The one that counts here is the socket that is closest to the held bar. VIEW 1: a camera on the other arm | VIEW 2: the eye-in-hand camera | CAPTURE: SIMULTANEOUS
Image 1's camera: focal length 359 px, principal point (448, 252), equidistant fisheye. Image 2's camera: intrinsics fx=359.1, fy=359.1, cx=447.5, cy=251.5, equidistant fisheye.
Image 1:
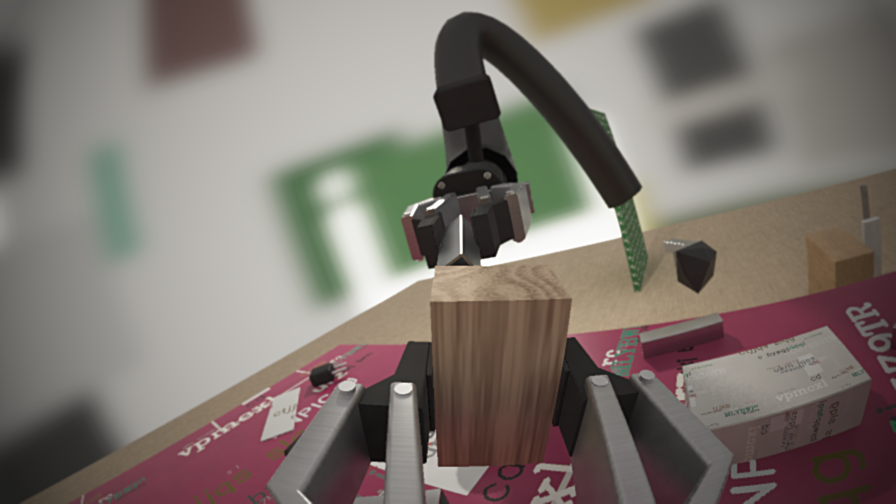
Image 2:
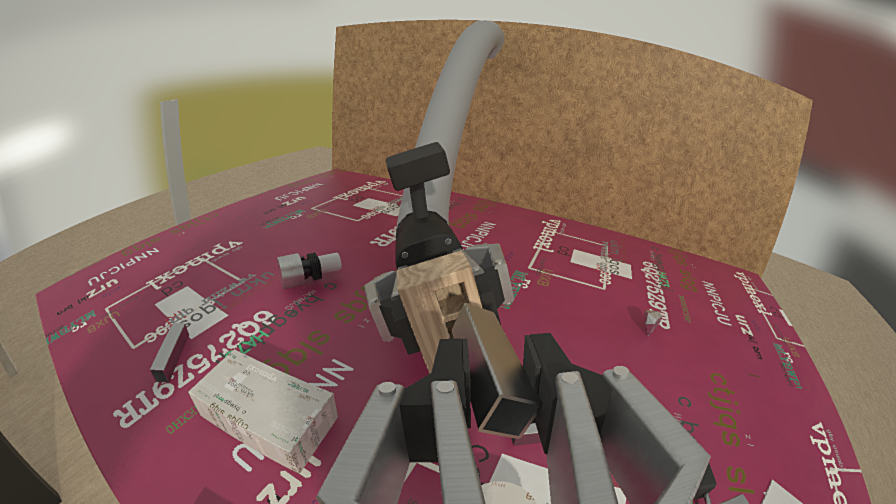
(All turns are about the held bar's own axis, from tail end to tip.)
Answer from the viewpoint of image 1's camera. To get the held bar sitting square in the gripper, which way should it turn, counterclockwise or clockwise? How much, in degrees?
26° clockwise
